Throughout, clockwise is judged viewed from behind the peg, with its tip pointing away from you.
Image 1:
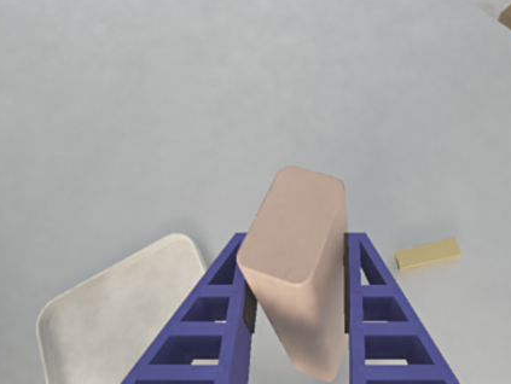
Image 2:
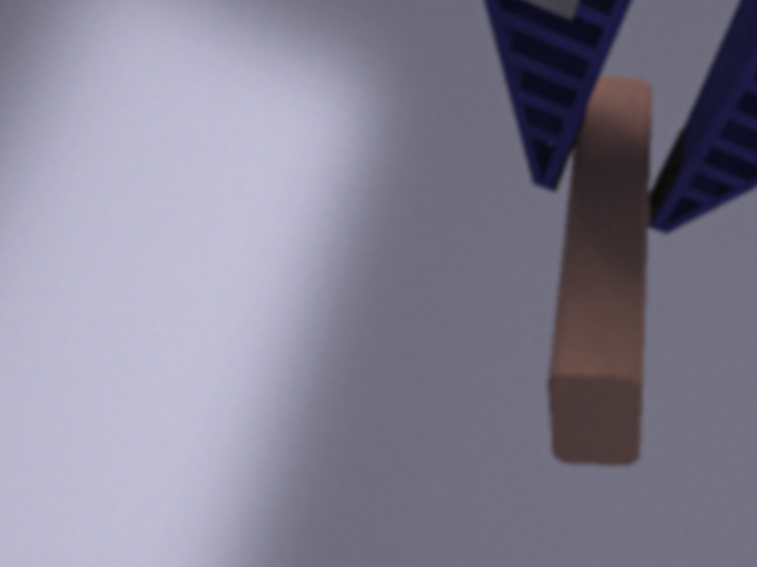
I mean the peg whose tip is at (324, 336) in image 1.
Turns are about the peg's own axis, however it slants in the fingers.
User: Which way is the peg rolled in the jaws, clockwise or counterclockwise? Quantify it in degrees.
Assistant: clockwise, 19°
